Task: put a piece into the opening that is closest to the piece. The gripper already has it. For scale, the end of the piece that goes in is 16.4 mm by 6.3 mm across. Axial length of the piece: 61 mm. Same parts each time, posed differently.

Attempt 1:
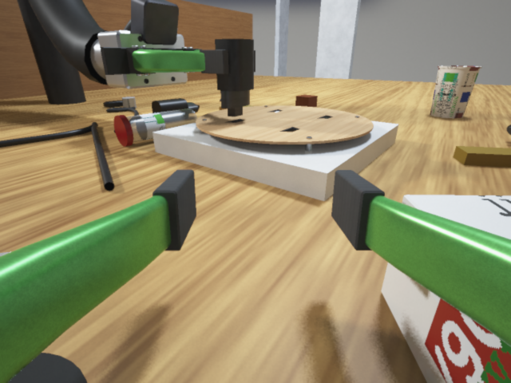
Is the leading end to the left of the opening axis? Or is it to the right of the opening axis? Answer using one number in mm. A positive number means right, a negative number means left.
0.0
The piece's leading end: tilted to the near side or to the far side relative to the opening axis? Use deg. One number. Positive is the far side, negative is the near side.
0
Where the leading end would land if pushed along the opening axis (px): [236, 121]

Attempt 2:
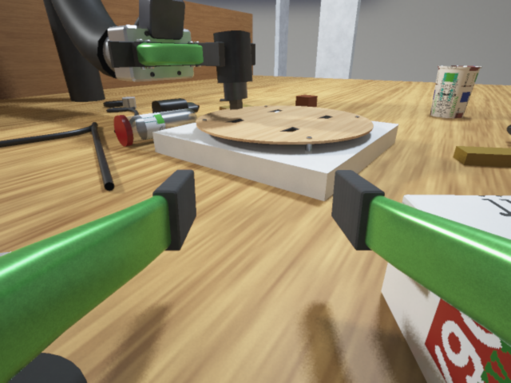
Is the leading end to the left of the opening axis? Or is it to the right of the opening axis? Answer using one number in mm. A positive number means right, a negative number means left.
0.9
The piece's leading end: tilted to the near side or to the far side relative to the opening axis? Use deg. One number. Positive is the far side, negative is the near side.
-5
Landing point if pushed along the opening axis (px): [237, 120]

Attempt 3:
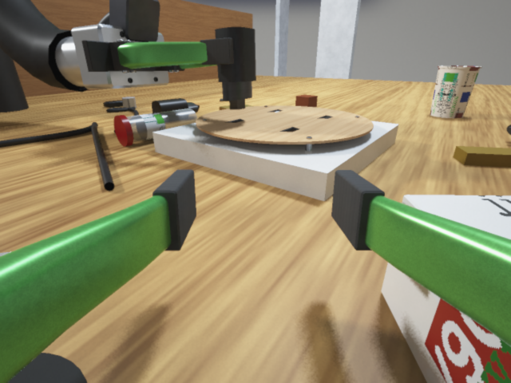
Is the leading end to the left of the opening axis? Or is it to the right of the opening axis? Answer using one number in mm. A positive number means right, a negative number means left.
2.2
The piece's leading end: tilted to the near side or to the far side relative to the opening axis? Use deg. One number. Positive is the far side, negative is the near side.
-3
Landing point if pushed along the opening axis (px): [239, 122]

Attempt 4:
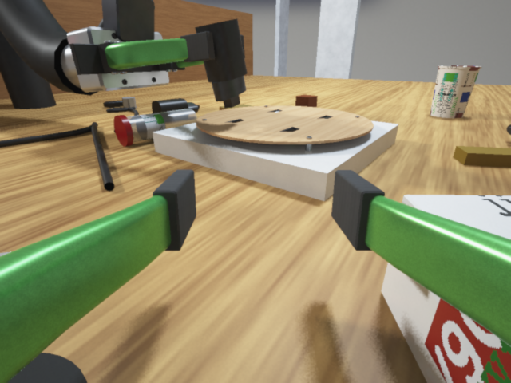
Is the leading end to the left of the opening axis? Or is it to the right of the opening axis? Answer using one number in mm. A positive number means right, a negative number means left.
-2.0
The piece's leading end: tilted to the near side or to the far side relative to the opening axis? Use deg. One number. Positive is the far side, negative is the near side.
5
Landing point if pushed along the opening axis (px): [234, 124]
